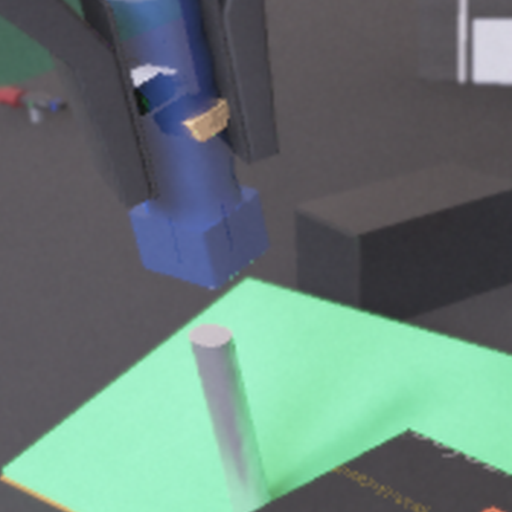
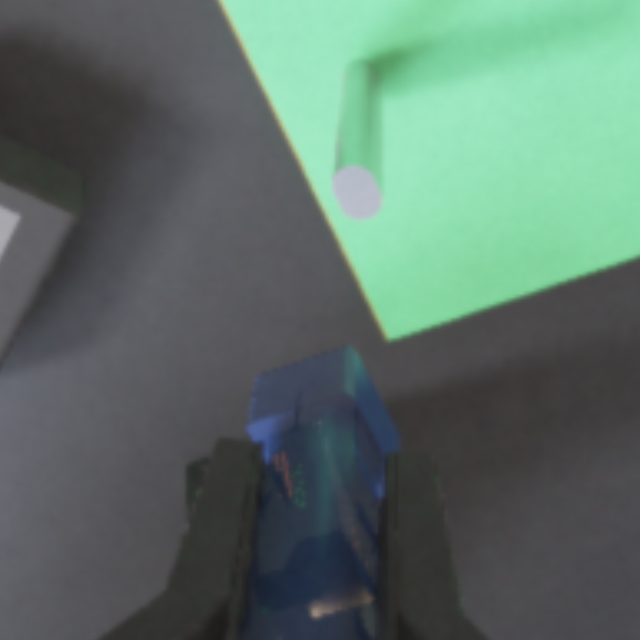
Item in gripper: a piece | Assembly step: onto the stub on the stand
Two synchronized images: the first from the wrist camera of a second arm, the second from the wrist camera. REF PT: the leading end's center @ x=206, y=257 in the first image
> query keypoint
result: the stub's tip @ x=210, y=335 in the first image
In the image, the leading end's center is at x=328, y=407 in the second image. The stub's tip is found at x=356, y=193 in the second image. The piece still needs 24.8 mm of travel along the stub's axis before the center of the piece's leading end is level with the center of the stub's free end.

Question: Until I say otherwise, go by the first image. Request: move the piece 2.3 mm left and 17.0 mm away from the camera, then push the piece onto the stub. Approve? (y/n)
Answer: Yes. It's already straight, so go ahead.
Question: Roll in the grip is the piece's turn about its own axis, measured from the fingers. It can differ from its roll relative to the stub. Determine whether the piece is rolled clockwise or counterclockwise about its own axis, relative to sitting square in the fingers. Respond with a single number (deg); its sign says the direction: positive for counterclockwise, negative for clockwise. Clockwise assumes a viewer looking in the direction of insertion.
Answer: 27
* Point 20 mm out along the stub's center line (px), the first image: x=185, y=235
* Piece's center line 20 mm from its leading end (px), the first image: x=178, y=139
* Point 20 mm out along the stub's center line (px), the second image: x=353, y=268
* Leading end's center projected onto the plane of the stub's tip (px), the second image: x=336, y=300
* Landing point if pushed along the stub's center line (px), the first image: x=237, y=387
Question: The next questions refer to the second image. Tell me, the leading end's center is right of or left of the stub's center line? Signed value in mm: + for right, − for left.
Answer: -1.9
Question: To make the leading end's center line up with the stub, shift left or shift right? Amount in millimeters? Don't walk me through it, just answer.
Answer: 1.9 mm right
